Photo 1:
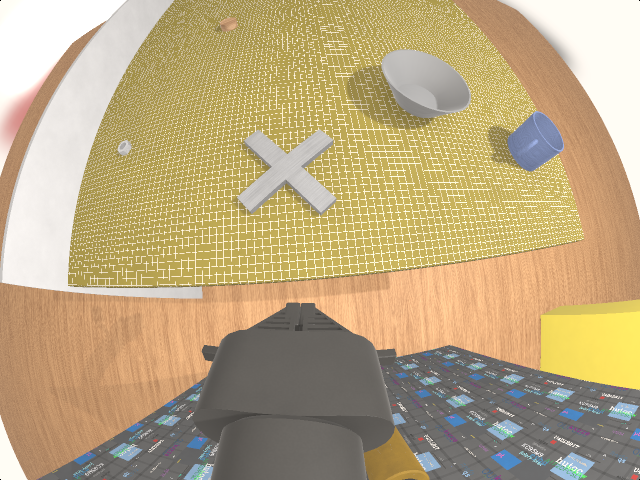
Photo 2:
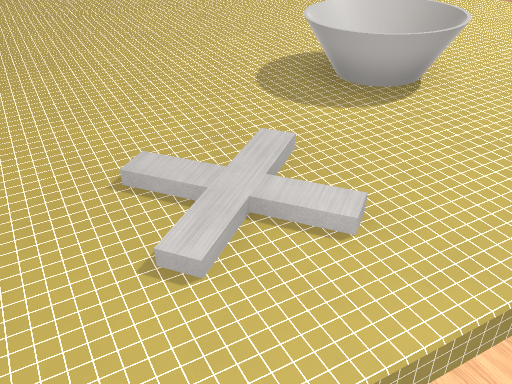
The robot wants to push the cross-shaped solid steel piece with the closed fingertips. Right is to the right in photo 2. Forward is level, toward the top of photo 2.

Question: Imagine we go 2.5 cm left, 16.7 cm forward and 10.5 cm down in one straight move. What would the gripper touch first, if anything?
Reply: Nothing
